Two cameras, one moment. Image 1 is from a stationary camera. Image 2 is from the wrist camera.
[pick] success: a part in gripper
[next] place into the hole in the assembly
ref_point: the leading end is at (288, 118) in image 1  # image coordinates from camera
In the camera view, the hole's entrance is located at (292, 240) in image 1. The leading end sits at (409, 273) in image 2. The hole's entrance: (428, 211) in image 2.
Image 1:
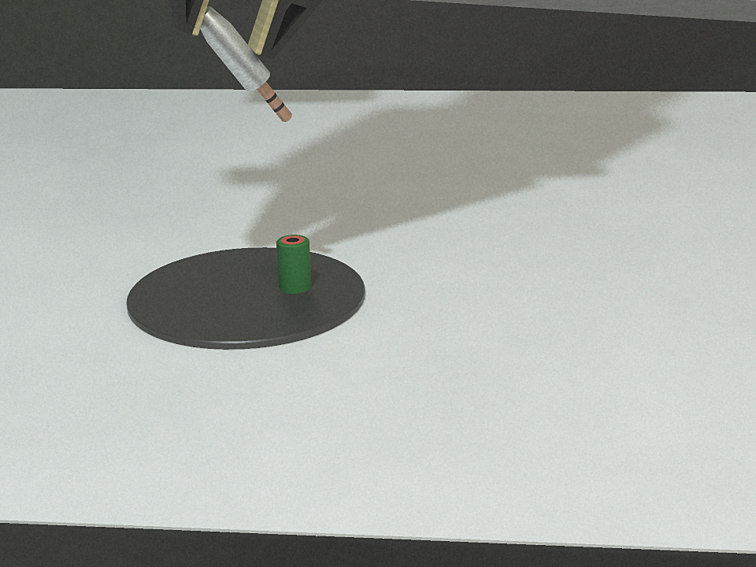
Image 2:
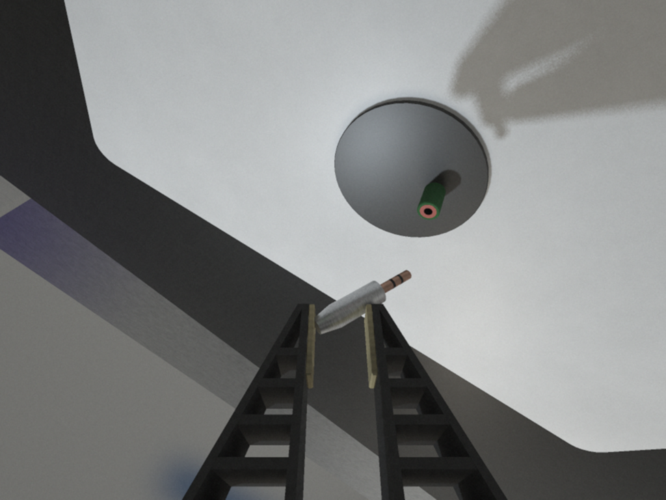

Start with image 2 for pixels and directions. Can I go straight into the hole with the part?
Not yet. Swing the part's rear end 34.5° to the right and 2.3° toward the viewer, pivoting on its leading end. Shift the part 1 mm to the left. Then guide it straight in.
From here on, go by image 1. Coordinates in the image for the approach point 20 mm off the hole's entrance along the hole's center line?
(289, 175)
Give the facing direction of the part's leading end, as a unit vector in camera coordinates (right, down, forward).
[0.56, 0.67, 0.48]
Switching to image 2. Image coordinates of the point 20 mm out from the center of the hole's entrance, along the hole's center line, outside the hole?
(417, 242)
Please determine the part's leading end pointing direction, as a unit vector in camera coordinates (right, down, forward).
[0.84, -0.41, 0.37]
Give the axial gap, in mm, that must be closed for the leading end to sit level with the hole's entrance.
37 mm
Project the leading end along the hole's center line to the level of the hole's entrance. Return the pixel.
(429, 211)
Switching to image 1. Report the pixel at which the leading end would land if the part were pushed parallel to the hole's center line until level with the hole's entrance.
(294, 239)
